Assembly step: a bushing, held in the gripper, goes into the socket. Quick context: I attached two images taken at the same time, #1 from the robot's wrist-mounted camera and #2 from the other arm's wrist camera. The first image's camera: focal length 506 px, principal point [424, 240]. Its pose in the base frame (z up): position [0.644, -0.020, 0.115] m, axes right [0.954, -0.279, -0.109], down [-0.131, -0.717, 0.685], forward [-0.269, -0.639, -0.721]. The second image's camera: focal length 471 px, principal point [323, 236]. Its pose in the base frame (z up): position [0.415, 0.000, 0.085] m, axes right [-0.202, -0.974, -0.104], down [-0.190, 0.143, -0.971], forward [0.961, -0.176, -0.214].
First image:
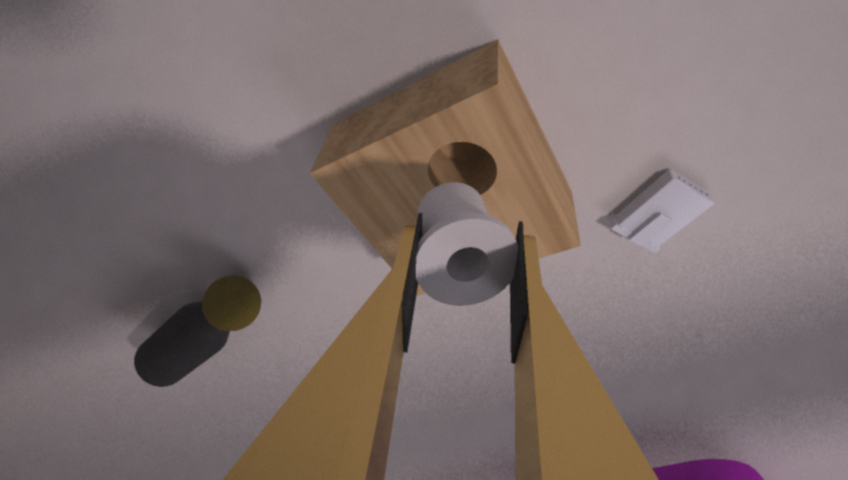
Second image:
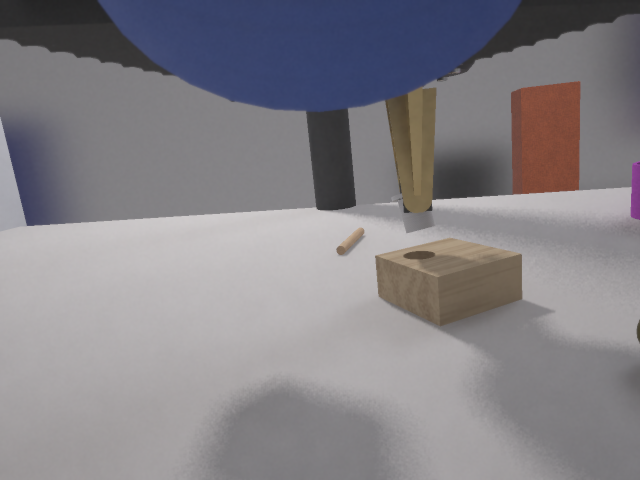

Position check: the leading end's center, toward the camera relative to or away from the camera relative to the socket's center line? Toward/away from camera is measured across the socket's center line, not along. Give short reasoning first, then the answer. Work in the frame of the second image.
The second image: leading end at [420, 229], socket at [419, 255]
The first image: leading end at [451, 212], socket at [462, 171]
Let g be the gap along the axis, d the offset away from the second image's camera, and s the offset to the right in the second image
s ≈ 1.5 mm
In the second image it looks 12.0 mm out along the axis: 0.96 g + 0.27 d = 12.0
In the first image it looks -1.5 mm across the axis (right is positive): 1.0 d - 0.08 s = -1.5
Solving: g = 12.9 mm, d = -1.4 mm
Final answer: Toward
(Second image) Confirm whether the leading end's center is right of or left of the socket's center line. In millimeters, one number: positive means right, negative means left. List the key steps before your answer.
Leading end at [420, 229], socket at [419, 255]
Gap along the axis ≈ 12.9 mm
Pushed straight in, it lands at [422, 255]
Its miss has a component of 3.1 px right
Scale that way ≈ 2.11 px/mm
Offset = 3.1 / 2.11 = 1.5 mm
Final answer: 1.5
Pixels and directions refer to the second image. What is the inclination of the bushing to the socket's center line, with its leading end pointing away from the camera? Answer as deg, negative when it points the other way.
-12
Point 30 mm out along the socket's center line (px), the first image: [452, 268]
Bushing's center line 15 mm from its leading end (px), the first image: [464, 253]
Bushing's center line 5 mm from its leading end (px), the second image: [418, 219]
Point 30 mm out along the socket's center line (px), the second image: [415, 193]
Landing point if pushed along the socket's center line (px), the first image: [455, 175]
